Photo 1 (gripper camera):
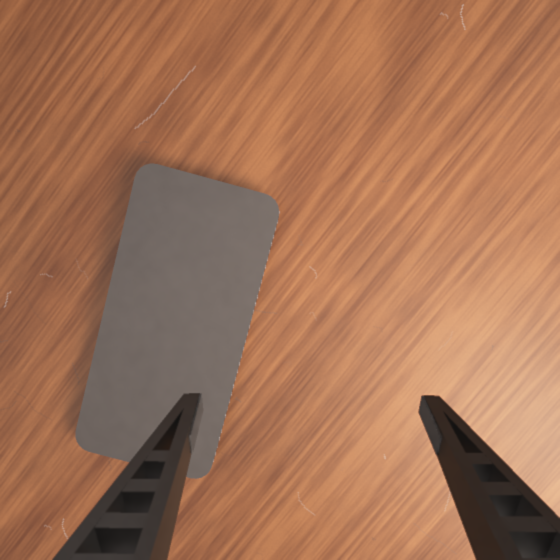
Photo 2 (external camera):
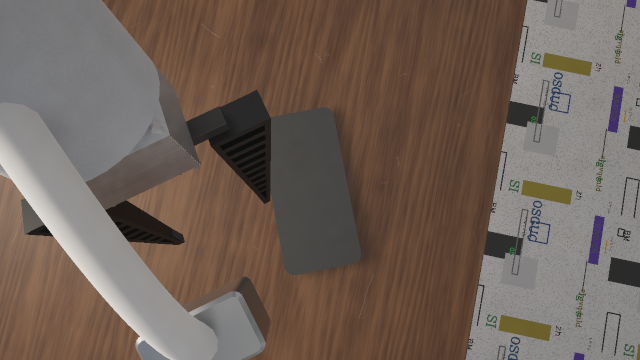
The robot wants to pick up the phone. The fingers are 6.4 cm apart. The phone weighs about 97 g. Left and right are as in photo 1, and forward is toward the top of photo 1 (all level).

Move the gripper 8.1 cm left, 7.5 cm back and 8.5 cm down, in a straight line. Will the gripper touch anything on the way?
No
